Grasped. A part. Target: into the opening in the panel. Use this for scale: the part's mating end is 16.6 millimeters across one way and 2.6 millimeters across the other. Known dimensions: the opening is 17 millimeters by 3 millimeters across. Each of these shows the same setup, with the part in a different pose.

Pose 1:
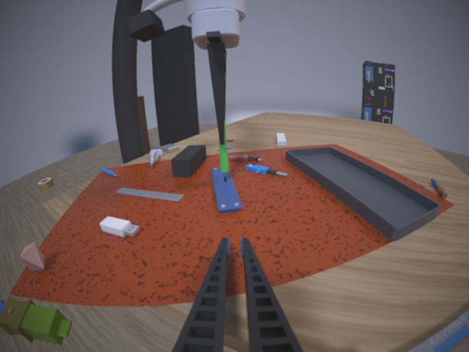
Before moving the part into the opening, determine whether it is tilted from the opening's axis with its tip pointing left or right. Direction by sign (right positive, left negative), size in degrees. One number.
0
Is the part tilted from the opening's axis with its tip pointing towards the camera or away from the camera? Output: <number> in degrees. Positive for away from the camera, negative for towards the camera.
0
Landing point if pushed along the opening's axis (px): (225, 179)

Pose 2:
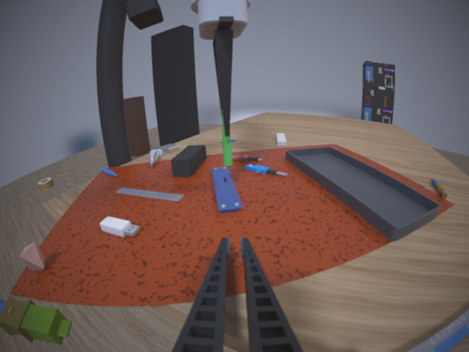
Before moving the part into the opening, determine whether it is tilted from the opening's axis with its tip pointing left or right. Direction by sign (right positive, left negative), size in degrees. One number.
0
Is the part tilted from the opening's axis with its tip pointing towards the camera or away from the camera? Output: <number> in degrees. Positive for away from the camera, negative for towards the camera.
0
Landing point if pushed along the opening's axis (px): (229, 182)

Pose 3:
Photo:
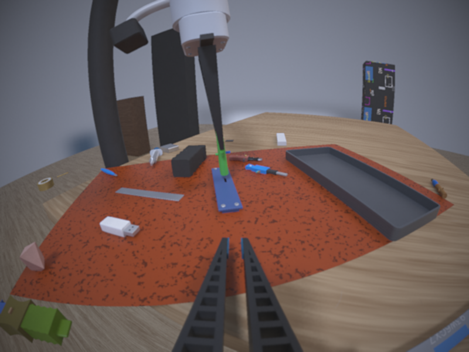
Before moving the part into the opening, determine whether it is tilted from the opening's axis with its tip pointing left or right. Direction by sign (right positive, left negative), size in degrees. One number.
3
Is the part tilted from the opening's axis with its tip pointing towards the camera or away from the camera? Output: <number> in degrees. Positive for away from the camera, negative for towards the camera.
13
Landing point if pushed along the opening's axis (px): (224, 178)

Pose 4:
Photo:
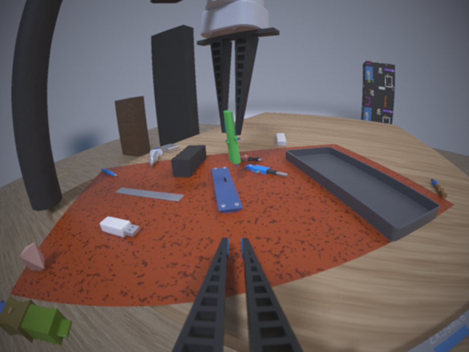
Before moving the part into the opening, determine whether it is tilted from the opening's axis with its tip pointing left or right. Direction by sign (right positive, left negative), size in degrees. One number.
5
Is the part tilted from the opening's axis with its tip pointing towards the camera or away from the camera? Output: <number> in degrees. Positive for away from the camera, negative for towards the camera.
7
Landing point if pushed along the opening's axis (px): (236, 178)
